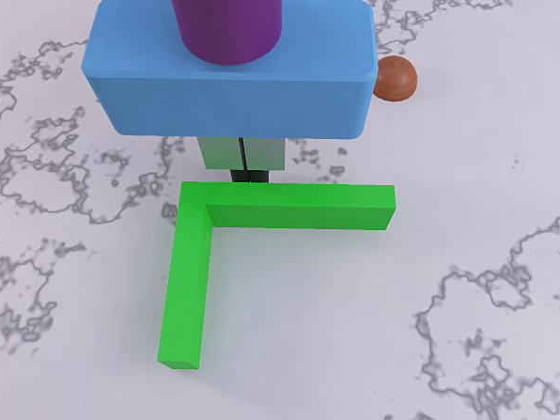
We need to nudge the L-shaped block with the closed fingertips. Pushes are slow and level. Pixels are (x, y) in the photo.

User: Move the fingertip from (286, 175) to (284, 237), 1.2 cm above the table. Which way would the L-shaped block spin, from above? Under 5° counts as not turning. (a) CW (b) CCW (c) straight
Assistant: a
